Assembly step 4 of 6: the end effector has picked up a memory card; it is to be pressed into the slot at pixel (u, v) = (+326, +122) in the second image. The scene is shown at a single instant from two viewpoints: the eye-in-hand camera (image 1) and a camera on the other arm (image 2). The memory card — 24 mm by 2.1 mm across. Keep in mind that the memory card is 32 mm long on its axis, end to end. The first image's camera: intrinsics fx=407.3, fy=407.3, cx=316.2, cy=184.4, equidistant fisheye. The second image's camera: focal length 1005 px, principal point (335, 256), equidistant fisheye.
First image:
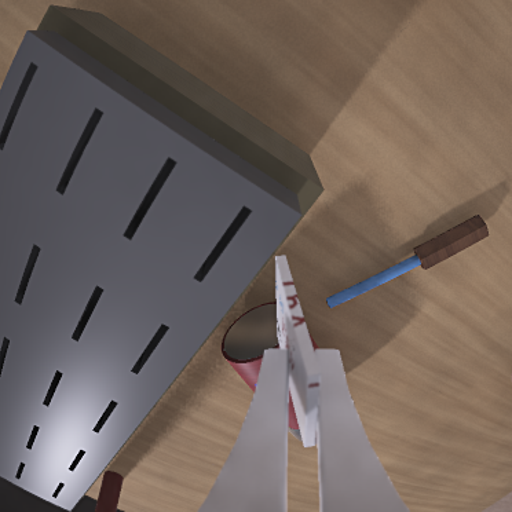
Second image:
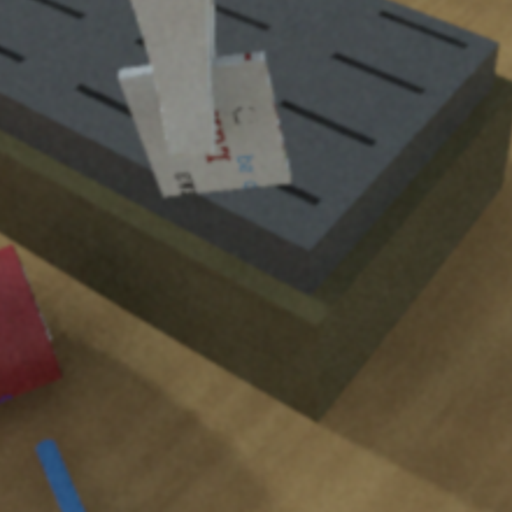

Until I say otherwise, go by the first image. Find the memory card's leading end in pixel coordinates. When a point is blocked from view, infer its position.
(280, 297)
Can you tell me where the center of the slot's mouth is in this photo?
(148, 200)
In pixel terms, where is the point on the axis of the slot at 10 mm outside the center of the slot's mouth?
(136, 217)
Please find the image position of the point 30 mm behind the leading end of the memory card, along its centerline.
(309, 407)
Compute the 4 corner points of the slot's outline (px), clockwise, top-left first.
(168, 156), (177, 162), (130, 240), (122, 235)
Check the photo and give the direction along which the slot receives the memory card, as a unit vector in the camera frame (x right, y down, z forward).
[-0.12, -0.32, 0.94]
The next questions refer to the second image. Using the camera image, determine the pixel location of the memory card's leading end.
(226, 186)
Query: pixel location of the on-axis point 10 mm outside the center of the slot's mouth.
(326, 86)
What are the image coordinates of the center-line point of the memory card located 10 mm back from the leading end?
(216, 151)
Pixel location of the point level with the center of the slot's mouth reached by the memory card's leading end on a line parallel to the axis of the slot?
(230, 230)
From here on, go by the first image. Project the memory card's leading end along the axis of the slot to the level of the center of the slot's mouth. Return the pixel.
(278, 270)
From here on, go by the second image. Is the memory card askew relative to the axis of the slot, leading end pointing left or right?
right
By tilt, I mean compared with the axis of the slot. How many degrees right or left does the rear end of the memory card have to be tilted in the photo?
7° right.
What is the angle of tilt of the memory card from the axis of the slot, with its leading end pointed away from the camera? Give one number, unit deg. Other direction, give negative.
+6
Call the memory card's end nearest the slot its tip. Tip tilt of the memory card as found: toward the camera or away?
As found, the tip is tilted 6° away from the camera.
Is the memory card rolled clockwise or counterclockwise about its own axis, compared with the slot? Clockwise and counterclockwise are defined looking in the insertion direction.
counterclockwise
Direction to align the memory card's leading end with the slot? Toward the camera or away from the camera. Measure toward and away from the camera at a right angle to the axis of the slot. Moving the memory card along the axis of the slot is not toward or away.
away
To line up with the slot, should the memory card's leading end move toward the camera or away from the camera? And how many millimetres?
away, 30 mm
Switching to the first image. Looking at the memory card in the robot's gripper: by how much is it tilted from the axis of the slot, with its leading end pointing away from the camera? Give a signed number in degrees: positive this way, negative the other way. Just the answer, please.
-5
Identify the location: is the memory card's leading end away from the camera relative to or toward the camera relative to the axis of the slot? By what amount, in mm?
away, 10 mm
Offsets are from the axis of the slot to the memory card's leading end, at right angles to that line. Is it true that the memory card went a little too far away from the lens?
Yes
